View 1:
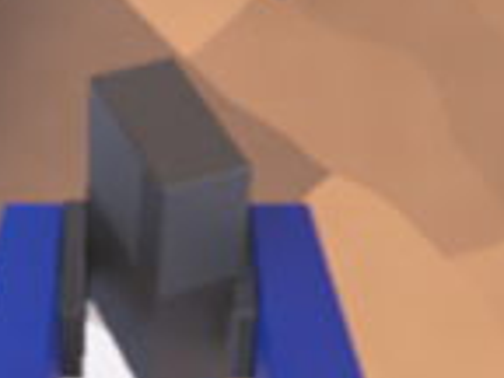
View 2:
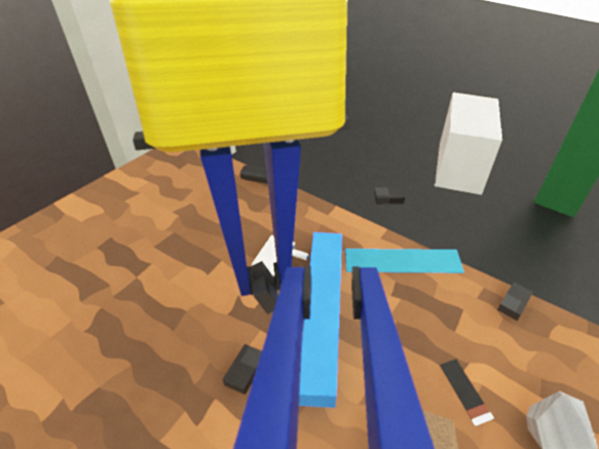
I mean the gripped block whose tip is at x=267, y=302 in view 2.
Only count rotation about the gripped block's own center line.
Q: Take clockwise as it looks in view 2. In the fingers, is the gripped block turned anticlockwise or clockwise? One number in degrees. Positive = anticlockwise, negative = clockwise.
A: +24
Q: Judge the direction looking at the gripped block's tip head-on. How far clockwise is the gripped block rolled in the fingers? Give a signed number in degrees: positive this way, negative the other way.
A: -24
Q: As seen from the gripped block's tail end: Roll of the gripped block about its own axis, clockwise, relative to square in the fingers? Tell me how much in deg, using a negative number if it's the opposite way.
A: +24
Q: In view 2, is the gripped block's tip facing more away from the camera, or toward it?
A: Toward
